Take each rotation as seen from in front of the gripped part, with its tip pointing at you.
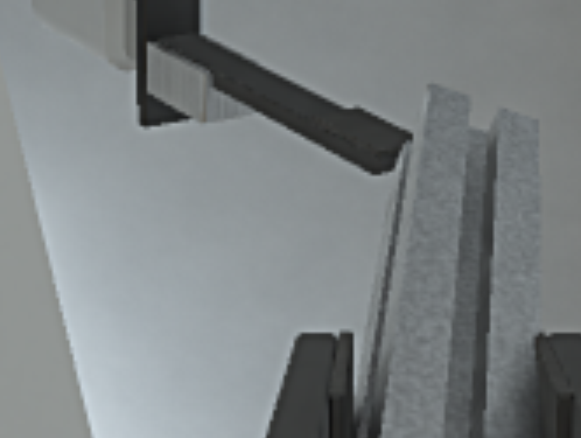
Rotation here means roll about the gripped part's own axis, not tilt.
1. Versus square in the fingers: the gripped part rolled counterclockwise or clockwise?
counterclockwise

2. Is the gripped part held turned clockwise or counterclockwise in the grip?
counterclockwise
